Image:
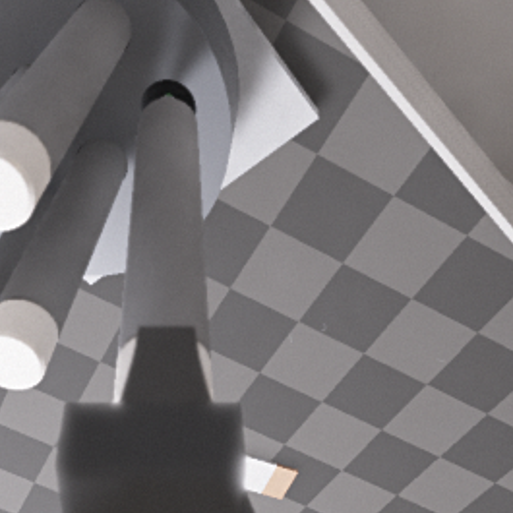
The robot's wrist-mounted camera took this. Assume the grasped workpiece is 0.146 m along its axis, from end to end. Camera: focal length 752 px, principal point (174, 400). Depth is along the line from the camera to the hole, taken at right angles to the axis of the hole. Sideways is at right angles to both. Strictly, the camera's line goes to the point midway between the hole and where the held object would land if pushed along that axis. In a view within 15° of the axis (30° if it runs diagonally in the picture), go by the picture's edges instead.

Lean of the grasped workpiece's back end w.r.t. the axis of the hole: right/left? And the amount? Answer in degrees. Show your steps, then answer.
Leading end at (168, 96)
50 mm back along its center line: (167, 168)
If it were straight, that would be at (142, 164)
The difference has a component of 24.4 px right
At about 3.81 px/mm, that's 24.4 / 3.81 = 6.4 mm
Its back end leans asin(6.4 / 50) = 7° that way, so its leading end points left
Answer: Right, 7°

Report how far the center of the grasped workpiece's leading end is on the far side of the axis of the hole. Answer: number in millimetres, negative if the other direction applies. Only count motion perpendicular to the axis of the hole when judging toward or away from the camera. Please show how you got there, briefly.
Leading end at (168, 96), hole at (168, 108)
Gap along the axis ≈ 1.8 mm
Pushed straight in, it lands at (169, 94)
Its miss has a component of 13.0 px toward the camera
Scale that way ≈ 3.12 px/mm
Offset = 13.0 / 3.12 = 4.2 mm
Answer: -4.2
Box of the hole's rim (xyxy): [140, 79, 196, 136]
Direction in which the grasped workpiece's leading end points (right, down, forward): [0.00, -0.68, 0.74]
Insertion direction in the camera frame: [0.13, -0.66, 0.74]
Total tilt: 8°
